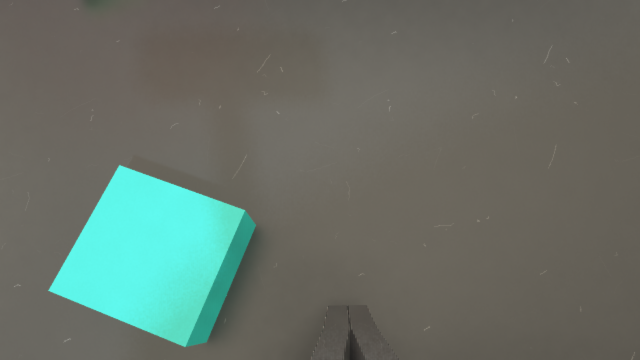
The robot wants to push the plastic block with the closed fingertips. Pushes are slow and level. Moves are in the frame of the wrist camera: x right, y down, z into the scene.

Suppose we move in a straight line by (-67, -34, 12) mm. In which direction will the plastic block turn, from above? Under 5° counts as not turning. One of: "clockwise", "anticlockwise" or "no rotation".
anticlockwise
